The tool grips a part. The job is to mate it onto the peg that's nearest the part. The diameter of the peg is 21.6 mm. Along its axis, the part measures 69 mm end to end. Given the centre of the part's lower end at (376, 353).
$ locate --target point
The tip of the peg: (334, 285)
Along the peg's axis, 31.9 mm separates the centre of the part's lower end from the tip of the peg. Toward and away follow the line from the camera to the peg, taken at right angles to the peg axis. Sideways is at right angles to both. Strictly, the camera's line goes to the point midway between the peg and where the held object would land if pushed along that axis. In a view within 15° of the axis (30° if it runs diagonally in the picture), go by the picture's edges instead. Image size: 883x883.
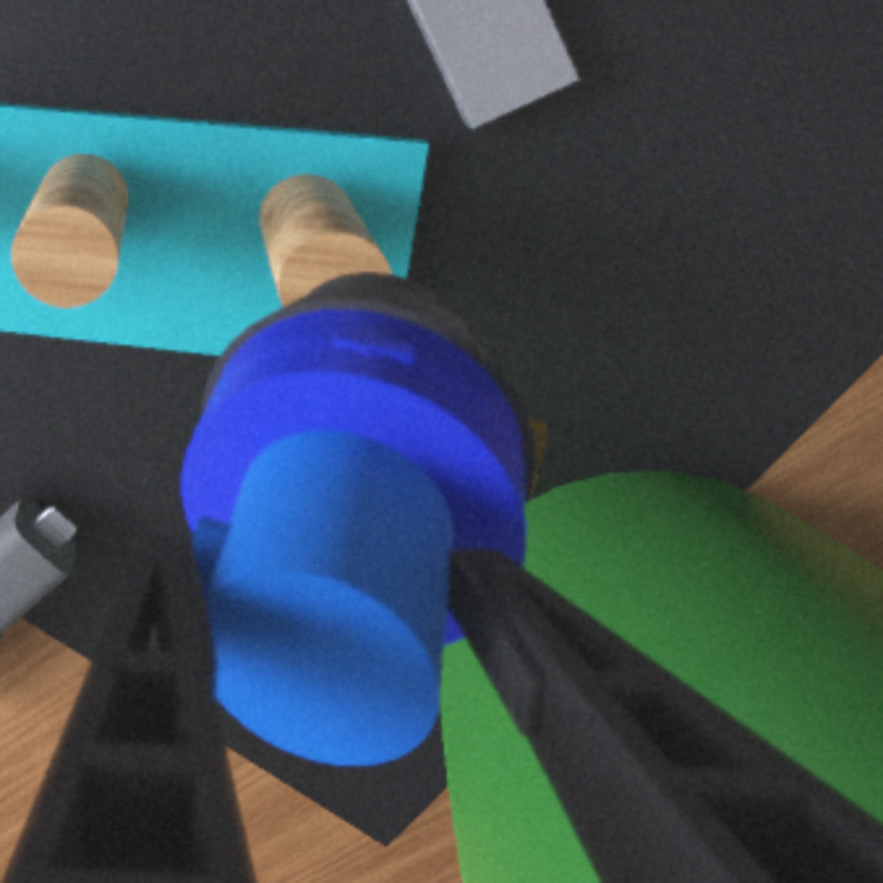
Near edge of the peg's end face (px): (313, 237)
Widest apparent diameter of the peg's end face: 114 px
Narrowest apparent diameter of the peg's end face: 103 px
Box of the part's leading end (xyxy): [284, 271, 474, 431]
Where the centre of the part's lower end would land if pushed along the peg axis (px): (345, 285)
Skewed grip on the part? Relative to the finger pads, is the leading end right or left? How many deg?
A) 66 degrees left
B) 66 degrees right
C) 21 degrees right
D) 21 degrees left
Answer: C
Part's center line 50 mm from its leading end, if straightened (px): (458, 532)
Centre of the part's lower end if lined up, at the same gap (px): (364, 354)
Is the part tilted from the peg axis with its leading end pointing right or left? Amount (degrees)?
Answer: Right, 17 degrees
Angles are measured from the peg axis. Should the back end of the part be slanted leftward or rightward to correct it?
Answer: It should be slanted rightward.
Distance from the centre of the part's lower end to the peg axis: 1.9 mm
